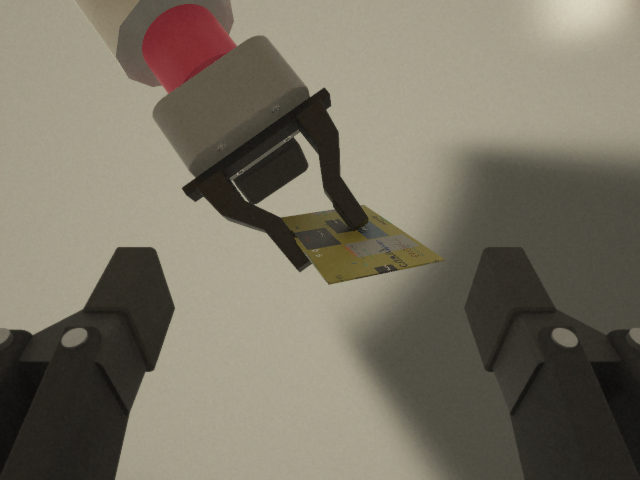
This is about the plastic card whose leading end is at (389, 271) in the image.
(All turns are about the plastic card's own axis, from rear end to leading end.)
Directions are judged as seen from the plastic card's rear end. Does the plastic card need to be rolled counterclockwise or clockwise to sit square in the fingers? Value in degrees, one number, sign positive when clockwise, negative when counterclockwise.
+29
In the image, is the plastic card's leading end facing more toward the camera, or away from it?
toward
